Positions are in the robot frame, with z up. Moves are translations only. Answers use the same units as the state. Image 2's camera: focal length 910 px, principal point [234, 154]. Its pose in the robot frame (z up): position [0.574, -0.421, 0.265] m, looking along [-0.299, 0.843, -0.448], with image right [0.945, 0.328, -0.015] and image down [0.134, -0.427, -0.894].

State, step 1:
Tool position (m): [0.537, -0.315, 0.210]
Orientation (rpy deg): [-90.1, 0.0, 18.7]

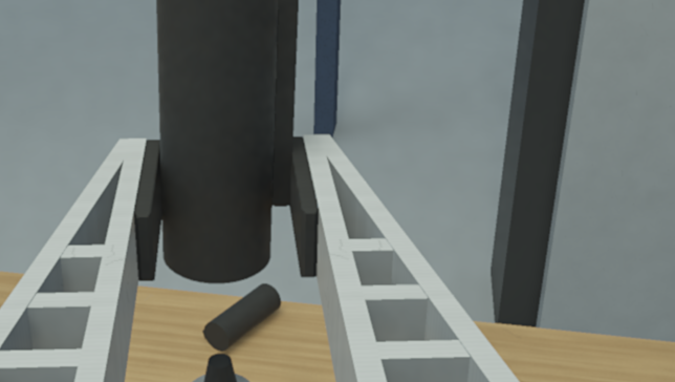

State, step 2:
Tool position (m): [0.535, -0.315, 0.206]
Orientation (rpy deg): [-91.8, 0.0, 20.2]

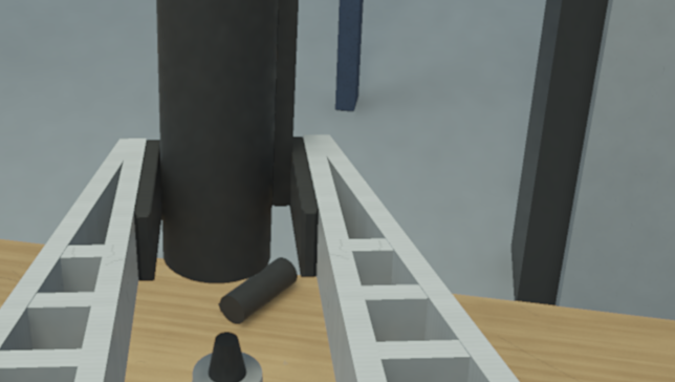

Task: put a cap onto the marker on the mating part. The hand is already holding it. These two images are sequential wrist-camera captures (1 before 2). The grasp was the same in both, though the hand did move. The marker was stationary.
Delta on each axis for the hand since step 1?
[-0.002, 0.000, -0.004]
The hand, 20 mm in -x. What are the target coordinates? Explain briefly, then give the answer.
Now at [0.535, -0.315, 0.206]
Move by [-0.020, 0.000, 0.000]
x: 0.535 - 0.020 = 0.515
y: -0.315 + 0.000 = -0.315
z: 0.206 + 0.000 = 0.206
Answer: [0.515, -0.315, 0.206]
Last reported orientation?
[-91.8, 0.0, 20.2]
